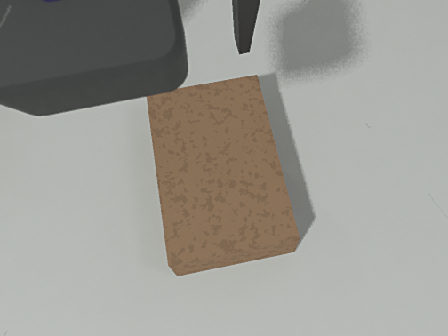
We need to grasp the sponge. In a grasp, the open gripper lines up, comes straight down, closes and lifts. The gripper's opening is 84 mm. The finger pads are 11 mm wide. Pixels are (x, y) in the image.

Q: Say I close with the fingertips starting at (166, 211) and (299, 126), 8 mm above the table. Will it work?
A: No
